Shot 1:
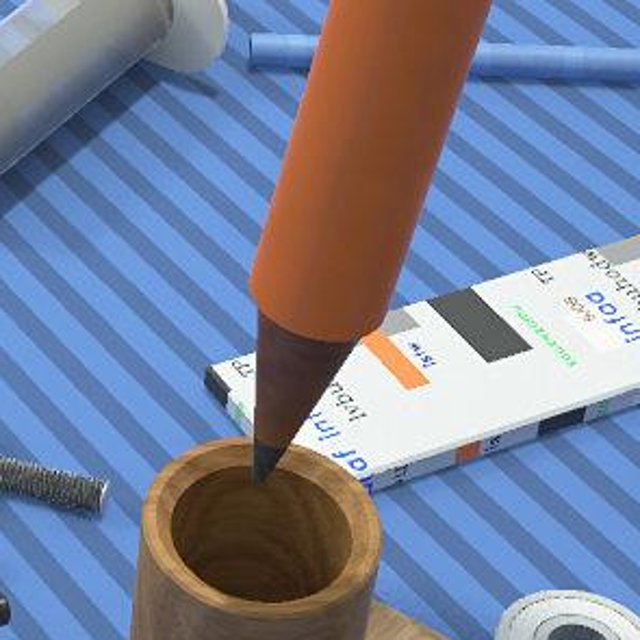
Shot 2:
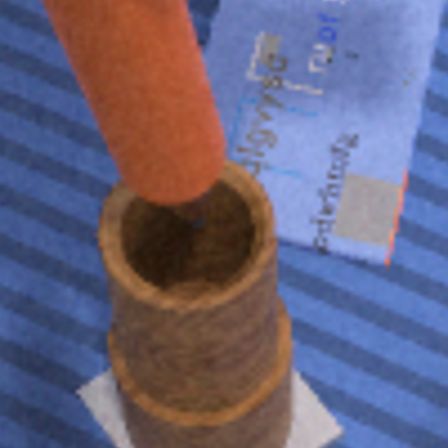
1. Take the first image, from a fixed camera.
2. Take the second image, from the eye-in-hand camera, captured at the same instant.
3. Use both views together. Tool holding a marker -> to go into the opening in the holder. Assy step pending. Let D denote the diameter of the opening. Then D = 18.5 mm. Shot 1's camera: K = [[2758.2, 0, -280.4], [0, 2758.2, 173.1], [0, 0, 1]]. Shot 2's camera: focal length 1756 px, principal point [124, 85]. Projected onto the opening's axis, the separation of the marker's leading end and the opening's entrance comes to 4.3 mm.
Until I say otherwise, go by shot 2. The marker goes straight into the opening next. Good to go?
Not yet. Swing the marker's tail end 5 degrees right and 7 degrees away from the camera, pivoting on its leading end. Then push it straight in.
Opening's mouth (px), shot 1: [262, 522]
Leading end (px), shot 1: [259, 478]
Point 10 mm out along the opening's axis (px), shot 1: [271, 457]
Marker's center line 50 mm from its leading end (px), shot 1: [382, 90]
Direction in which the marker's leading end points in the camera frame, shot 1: [-0.10, 0.77, 0.63]
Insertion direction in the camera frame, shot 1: [0.04, 0.74, 0.67]
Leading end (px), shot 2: [197, 222]
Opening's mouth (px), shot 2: [186, 227]
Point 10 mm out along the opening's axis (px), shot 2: [182, 192]
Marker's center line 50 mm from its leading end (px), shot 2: [139, 65]
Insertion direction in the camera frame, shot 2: [0.08, 0.52, 0.85]
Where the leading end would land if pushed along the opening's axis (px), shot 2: [198, 237]
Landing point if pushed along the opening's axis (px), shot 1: [255, 505]
